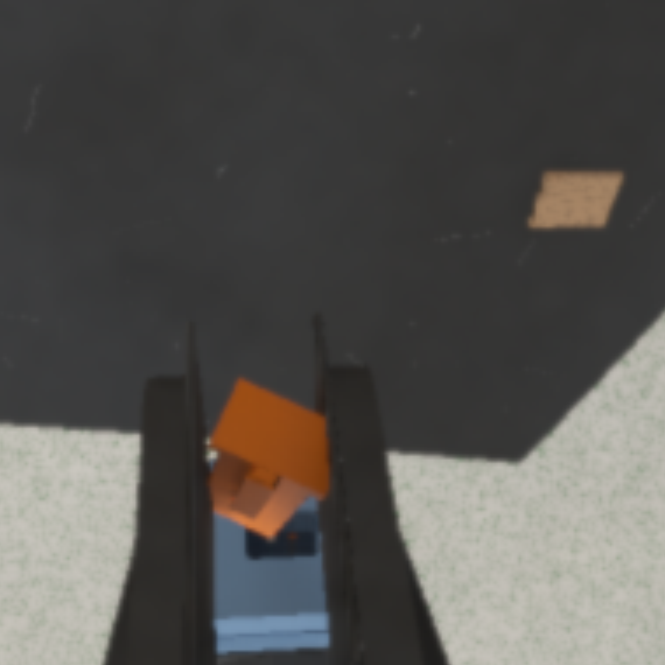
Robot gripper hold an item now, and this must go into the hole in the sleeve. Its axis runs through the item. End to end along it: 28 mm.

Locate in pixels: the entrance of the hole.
[281, 534]
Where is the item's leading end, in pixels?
[245, 498]
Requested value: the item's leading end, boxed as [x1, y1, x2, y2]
[197, 458, 292, 538]
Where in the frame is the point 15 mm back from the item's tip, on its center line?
[262, 469]
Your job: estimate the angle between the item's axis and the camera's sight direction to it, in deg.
11.1
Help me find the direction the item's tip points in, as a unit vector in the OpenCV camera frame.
[-0.03, 0.15, 0.99]
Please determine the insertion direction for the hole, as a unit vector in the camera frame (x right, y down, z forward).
[0.10, 0.25, 0.96]
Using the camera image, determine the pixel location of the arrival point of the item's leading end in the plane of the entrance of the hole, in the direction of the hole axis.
[251, 548]
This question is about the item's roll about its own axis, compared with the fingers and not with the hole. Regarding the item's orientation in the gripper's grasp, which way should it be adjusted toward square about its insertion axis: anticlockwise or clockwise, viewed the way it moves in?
Anticlockwise
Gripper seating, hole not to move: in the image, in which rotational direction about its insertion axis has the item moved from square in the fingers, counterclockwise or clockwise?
Clockwise
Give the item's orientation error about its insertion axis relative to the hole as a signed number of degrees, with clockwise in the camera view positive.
26.9°
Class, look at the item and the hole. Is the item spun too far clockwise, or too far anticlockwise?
clockwise
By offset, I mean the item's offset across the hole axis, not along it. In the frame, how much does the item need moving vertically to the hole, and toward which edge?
1.6 mm, toward the top edge
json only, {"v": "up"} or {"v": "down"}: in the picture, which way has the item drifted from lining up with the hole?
{"v": "down"}
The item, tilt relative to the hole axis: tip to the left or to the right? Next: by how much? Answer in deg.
7.3 deg left
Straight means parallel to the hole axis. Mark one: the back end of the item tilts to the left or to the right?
right
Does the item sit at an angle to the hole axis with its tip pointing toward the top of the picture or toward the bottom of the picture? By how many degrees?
5.7 deg up
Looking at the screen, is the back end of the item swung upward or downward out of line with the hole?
downward
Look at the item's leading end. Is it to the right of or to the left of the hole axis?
Left
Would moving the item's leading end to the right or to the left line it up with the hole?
Right
